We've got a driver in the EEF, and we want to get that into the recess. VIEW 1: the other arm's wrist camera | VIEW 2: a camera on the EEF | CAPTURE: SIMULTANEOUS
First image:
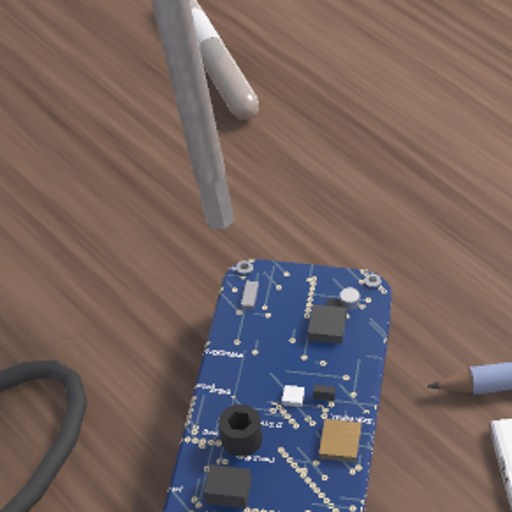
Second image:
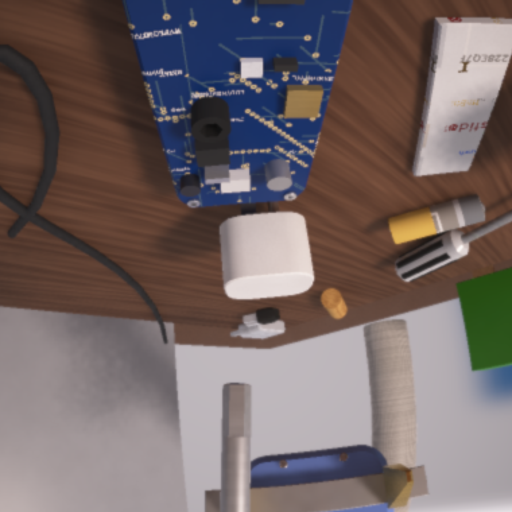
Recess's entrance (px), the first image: [239, 421]
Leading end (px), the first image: [220, 221]
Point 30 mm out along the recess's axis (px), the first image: [227, 333]
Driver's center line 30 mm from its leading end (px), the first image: [184, 62]
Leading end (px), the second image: [237, 384]
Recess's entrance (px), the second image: [211, 130]
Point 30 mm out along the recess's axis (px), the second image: [218, 238]
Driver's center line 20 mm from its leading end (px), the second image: [235, 489]
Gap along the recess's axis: 60 mm
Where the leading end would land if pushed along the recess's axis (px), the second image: [217, 130]
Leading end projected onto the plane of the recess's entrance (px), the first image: [245, 422]
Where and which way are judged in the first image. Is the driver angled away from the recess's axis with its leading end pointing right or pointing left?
Right
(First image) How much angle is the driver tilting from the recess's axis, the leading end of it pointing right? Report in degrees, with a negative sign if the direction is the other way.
5
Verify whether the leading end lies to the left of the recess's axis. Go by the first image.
No
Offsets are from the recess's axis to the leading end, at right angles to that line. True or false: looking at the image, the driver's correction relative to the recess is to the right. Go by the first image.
False
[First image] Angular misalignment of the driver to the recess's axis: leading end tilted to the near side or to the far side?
Near side
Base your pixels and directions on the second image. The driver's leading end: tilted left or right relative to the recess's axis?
Right
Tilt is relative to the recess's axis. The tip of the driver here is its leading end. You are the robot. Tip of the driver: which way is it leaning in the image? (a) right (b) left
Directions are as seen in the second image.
a
